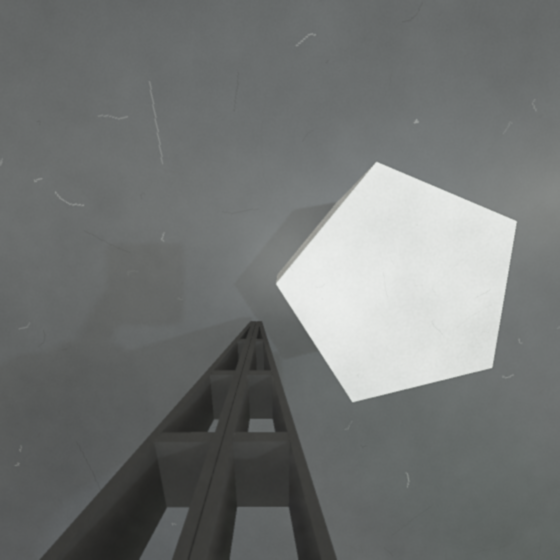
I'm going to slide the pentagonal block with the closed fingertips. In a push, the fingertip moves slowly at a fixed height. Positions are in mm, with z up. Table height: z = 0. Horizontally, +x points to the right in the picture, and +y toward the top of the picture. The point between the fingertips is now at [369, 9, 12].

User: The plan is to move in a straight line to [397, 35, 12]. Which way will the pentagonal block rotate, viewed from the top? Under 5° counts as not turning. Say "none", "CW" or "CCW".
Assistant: CW

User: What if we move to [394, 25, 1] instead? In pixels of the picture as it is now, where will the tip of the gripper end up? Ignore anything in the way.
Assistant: [302, 298]

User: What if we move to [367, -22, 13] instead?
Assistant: [253, 390]
